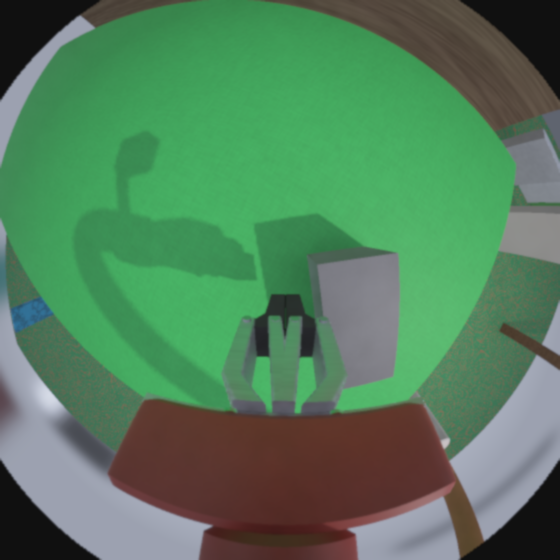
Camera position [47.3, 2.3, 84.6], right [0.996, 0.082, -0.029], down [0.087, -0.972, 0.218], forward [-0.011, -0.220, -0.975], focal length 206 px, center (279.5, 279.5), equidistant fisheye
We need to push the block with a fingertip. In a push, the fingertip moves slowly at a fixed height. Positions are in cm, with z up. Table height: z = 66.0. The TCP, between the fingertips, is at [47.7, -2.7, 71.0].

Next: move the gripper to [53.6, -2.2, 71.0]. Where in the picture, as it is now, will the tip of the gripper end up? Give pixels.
[366, 306]

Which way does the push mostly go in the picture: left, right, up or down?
right

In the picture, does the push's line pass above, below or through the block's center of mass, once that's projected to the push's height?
Above it

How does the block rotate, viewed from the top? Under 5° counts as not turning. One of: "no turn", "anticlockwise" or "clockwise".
clockwise
